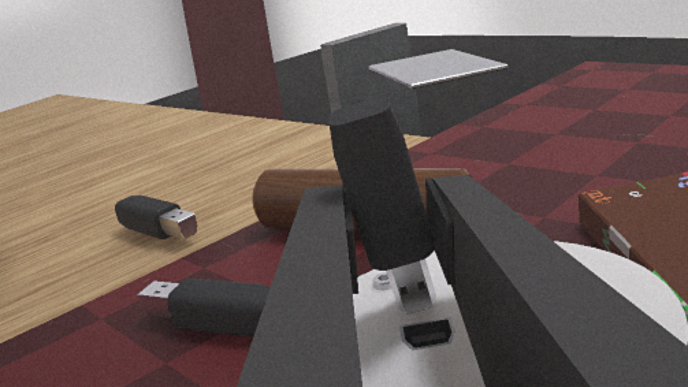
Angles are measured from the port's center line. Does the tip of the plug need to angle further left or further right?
Further left

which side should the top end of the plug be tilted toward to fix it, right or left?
right

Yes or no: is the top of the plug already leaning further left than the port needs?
yes

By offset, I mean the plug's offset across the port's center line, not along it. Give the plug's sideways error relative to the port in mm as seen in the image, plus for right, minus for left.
-1.2 mm

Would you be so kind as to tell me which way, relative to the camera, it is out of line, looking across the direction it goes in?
Away from the camera

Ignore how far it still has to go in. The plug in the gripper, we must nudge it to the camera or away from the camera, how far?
To the camera, 11.5 mm.

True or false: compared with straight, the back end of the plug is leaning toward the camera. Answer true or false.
true
